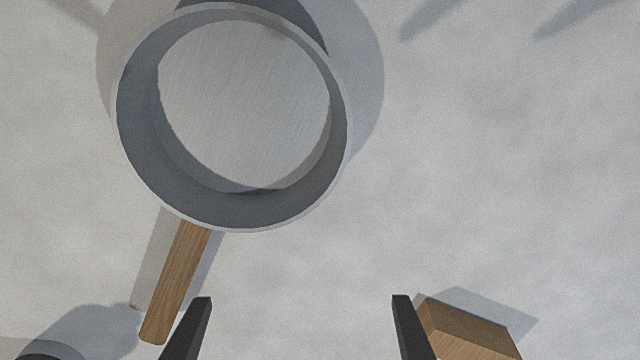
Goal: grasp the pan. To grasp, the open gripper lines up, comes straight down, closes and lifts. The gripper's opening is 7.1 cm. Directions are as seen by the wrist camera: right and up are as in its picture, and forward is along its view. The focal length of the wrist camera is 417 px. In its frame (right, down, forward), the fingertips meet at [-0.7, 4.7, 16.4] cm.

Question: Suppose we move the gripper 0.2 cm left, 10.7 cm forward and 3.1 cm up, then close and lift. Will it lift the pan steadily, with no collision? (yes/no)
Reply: no

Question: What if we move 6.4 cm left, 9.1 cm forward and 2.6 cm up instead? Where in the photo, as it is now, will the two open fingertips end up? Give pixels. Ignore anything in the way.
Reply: [145, 215] and [261, 213]

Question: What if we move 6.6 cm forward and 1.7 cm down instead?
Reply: [242, 297] and [371, 296]
